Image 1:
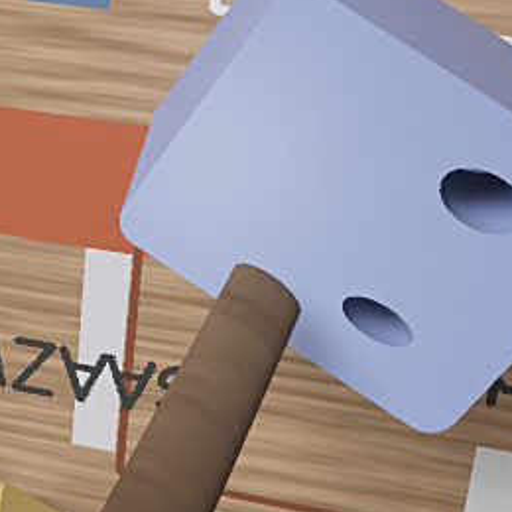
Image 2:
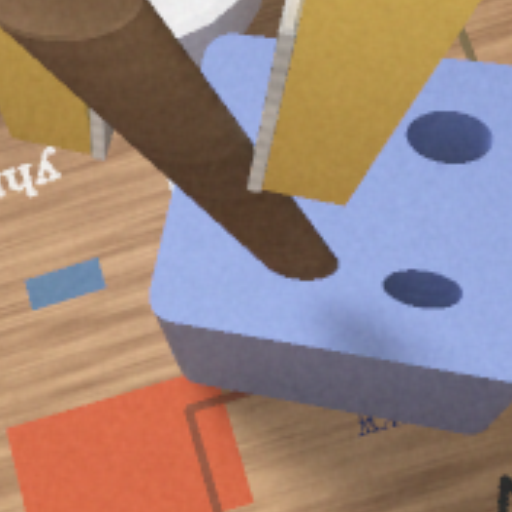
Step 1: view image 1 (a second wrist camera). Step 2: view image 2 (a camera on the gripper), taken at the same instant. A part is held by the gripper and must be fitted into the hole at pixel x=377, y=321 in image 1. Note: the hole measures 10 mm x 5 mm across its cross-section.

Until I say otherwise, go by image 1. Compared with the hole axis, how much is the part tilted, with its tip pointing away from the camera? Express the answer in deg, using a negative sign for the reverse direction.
-4
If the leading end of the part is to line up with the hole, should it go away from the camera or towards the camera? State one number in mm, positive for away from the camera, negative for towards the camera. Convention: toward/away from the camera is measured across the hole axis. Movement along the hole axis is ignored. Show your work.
Image 1: tip at [267, 289], hole at [377, 321]
Image 2: tip at [300, 261], hole at [422, 289]
Let g be the gap along the axis, d the offset away from image 1's camera, and s the offset to the right in image 1
s ≈ -13.4 mm
In image 1 it looks -4.0 mm out along the axis: 0.5 g + 0.86 d + 0.07 s = -4.0
In image 2 it looks -1.3 mm out along the axis: 0.33 g - 0.68 d + 0.66 s = -1.3
Solving: g = 7.1 mm, d = -7.7 mm
So: 7.7
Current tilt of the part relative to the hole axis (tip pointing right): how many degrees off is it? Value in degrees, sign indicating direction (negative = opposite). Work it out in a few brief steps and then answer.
Tip at [267, 289]
30 mm back along its center line: [193, 439]
If it were straight, that would be at [256, 434]
The difference has a component of 63.6 px left
At about 9.85 px/mm, that's 63.6 / 9.85 = 6.5 mm
Its rear end leans asin(6.5 / 30) = 13° that way, so its tip points right
So: 13
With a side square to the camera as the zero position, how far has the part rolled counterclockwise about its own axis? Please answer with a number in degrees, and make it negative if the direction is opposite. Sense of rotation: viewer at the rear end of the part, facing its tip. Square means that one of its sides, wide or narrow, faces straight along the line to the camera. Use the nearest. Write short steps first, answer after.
Across its tip, its midline runs from [235, 265] to [299, 313]
Square to the camera, that would run from [232, 271] to [303, 307]
So it's rolled about 12° clockwise
So: -12
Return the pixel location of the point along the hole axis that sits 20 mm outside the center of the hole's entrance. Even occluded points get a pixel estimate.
[385, 412]
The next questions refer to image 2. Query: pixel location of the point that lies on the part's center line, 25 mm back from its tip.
[258, 215]
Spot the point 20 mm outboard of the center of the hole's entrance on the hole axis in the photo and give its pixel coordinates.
[443, 232]
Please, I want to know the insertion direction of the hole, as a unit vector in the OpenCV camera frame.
[0.17, 0.23, 0.96]
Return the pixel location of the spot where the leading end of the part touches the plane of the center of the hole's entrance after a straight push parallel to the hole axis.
[300, 279]
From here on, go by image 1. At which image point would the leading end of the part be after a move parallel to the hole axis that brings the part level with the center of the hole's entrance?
[269, 262]
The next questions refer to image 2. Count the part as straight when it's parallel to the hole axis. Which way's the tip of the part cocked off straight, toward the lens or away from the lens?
Away
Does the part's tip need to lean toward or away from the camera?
It needs to lean toward the camera.
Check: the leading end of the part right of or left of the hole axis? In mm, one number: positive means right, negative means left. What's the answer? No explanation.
-15.4
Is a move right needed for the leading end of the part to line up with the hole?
yes
